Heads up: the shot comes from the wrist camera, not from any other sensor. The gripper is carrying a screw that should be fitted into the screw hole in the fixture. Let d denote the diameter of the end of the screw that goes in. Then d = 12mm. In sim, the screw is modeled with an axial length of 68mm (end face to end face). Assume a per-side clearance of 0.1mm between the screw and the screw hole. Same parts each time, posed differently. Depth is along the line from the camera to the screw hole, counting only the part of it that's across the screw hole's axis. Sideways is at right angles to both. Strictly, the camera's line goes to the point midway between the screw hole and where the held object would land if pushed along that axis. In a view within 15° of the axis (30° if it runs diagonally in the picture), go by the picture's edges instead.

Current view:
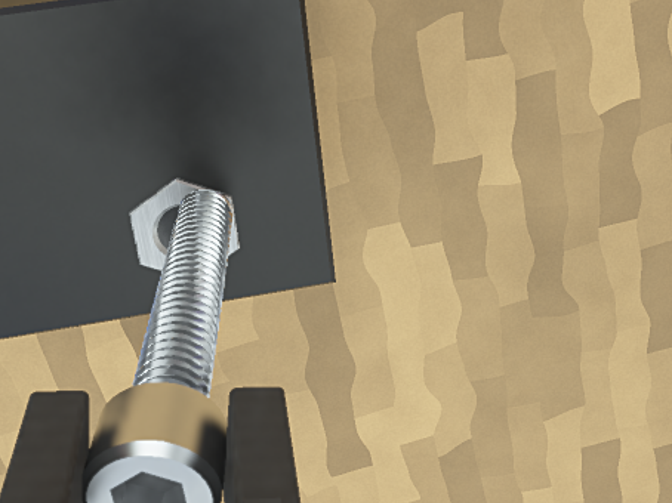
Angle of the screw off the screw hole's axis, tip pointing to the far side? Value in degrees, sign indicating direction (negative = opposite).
-5
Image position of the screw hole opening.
[185, 232]
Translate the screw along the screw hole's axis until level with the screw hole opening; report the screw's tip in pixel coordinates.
[205, 209]

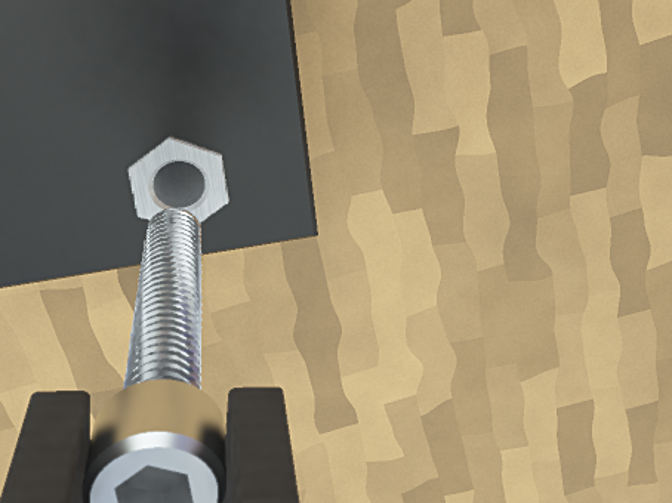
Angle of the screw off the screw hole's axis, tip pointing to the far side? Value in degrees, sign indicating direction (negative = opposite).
0
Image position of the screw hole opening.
[179, 186]
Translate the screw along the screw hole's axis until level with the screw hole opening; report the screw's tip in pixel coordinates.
[176, 194]

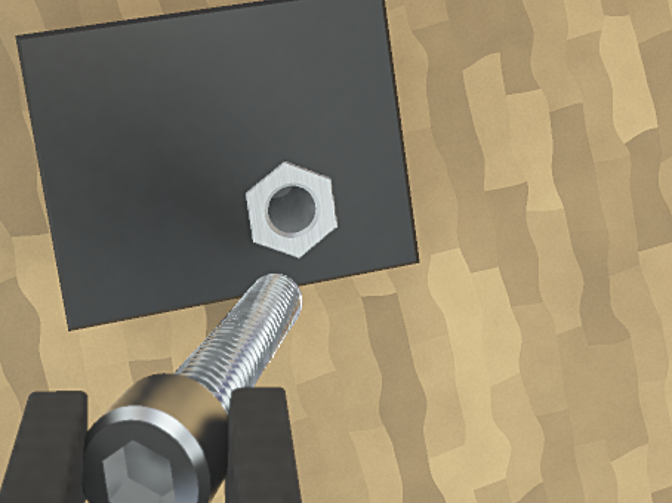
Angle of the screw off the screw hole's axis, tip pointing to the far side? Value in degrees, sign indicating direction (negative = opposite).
9
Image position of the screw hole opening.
[292, 210]
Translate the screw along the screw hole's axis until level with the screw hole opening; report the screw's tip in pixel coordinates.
[265, 261]

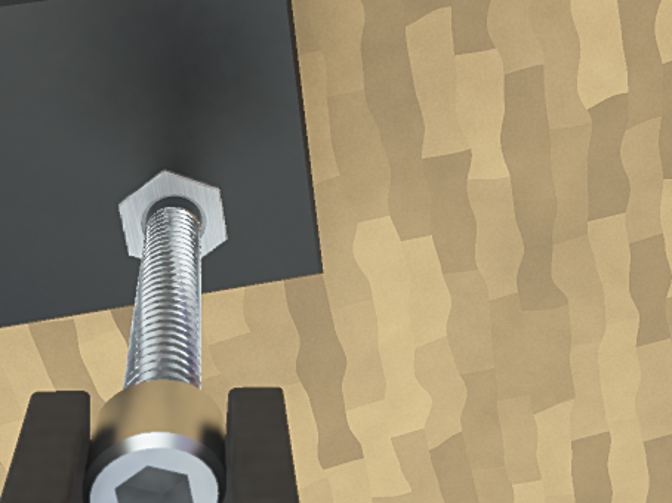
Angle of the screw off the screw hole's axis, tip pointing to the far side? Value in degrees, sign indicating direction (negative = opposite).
0
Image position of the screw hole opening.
[173, 223]
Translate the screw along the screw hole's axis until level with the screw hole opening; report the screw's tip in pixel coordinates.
[173, 223]
